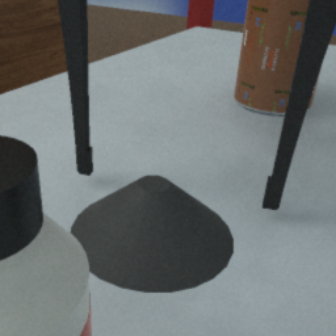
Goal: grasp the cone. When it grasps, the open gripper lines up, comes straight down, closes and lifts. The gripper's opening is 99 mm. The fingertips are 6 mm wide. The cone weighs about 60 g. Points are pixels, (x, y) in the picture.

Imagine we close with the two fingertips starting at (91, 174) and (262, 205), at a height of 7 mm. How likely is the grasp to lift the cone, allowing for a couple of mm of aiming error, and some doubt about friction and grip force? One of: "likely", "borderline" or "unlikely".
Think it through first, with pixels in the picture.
Way in: clear.
The fingers overlap it by 2 mm from their tips.
They only catch its edge, so the first finger pushes it aside.
Answer: unlikely
